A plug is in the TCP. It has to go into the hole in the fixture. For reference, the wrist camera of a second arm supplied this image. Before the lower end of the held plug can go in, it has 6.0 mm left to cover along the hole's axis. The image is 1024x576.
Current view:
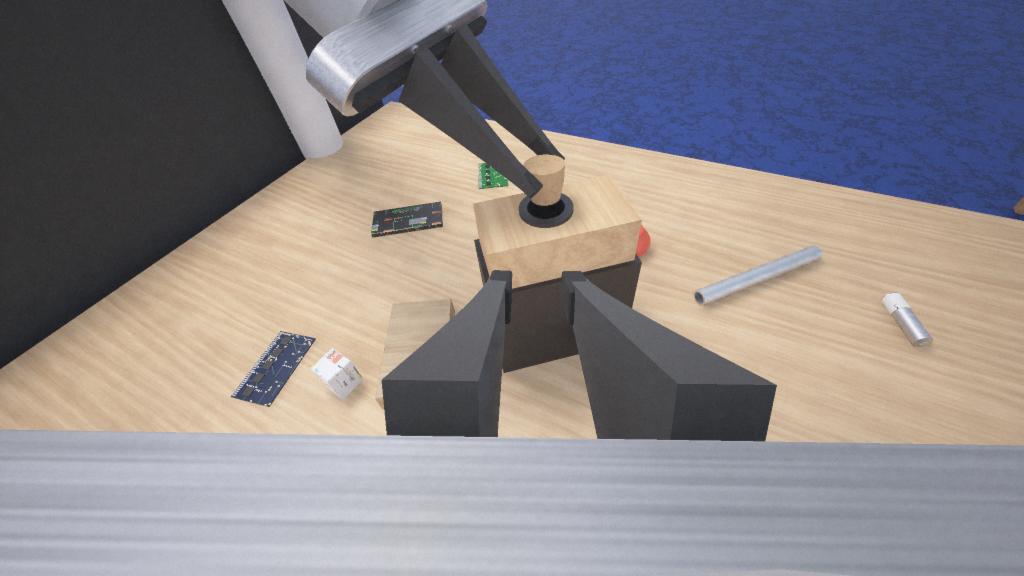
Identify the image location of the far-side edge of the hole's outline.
(545, 195)
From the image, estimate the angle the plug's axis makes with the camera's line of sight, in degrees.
58
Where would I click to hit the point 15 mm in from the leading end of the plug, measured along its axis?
(544, 177)
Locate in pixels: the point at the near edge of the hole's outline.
(546, 218)
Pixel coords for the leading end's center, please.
(545, 197)
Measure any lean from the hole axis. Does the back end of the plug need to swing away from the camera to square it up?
No
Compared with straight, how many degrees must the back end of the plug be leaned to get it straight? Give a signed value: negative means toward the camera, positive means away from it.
-5°
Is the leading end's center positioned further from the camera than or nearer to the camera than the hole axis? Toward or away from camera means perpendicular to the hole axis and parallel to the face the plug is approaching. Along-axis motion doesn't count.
further
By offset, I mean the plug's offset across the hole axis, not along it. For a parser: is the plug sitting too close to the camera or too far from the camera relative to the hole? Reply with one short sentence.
It is too far from the camera.
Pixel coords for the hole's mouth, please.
(545, 206)
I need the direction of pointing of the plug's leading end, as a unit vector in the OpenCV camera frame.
[0.10, 0.72, 0.69]
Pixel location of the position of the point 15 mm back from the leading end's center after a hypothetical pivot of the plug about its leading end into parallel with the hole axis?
(545, 178)
